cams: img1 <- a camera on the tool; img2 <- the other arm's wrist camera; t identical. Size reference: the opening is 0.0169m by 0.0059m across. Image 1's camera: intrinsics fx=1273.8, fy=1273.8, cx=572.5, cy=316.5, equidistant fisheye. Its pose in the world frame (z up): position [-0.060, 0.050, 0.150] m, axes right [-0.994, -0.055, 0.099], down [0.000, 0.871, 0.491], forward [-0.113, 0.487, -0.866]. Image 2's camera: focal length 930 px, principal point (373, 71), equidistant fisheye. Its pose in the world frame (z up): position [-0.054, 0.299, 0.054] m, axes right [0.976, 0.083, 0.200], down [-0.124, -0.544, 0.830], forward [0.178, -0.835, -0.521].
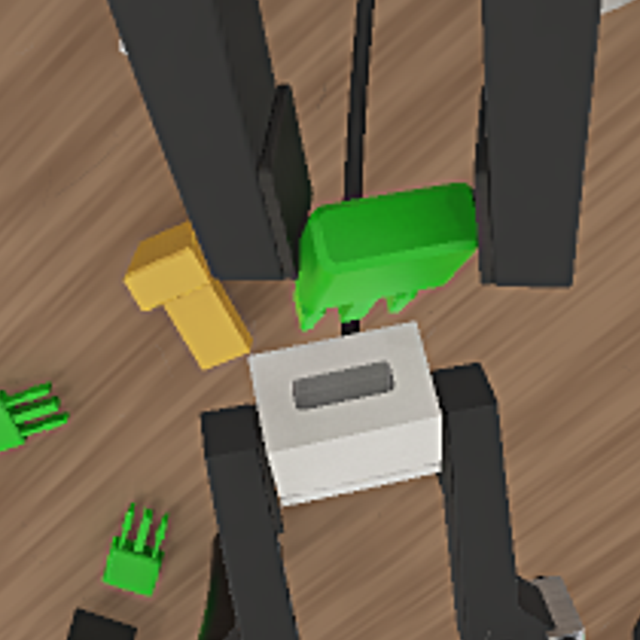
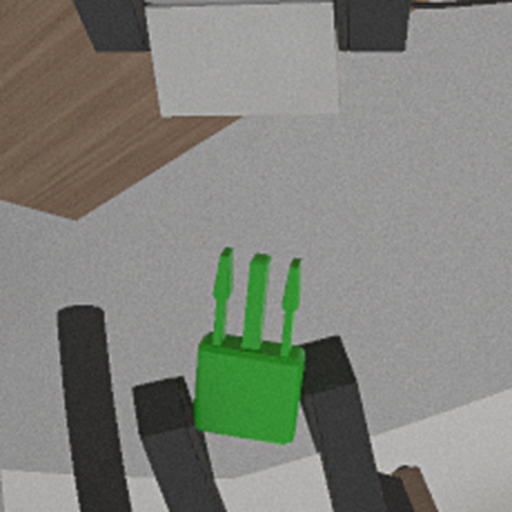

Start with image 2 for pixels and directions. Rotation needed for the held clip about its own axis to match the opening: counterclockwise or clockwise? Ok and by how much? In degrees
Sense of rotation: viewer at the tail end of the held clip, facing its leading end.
clockwise, 3 degrees
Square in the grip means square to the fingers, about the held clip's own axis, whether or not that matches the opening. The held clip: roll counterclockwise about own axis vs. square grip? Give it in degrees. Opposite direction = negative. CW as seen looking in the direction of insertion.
17
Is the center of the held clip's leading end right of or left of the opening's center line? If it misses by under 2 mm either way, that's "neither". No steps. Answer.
left
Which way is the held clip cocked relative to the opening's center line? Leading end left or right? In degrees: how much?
right, 12 degrees
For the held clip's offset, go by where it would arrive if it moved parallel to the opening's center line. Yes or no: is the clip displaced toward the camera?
Yes
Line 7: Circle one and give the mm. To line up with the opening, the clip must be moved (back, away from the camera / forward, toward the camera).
Back, away from the camera, 4 mm
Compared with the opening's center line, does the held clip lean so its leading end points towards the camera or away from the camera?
away
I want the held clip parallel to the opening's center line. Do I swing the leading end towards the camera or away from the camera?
towards
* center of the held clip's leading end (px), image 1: (347, 303)
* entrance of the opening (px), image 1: (343, 385)
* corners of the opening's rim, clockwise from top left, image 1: (290, 380), (388, 360), (396, 390), (296, 411)
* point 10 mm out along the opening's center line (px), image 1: (339, 357)
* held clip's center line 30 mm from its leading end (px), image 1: (387, 243)
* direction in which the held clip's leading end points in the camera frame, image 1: [-0.33, 0.23, 0.92]
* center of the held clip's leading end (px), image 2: (261, 257)
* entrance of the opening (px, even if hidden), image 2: (256, 88)
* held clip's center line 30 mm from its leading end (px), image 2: (247, 397)
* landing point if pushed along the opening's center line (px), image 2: (242, 100)
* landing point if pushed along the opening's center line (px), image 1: (358, 404)
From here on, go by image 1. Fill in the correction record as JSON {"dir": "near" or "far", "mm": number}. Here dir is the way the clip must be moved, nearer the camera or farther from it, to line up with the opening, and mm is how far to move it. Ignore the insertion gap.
{"dir": "far", "mm": 4}
